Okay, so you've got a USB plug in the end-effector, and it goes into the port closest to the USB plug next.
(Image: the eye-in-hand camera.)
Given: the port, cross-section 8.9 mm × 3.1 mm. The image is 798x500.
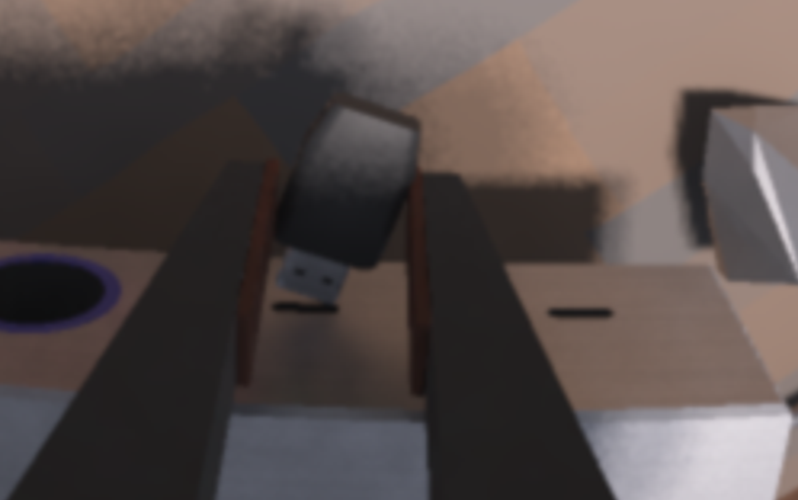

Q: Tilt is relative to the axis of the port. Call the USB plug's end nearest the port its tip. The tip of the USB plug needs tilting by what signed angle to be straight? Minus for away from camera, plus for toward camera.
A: +5°

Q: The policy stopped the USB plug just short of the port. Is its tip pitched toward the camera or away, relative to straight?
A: Its tip is pitched away from the camera.

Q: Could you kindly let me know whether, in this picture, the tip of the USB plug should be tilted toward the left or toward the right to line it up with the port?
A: The tip should be tilted toward the right.
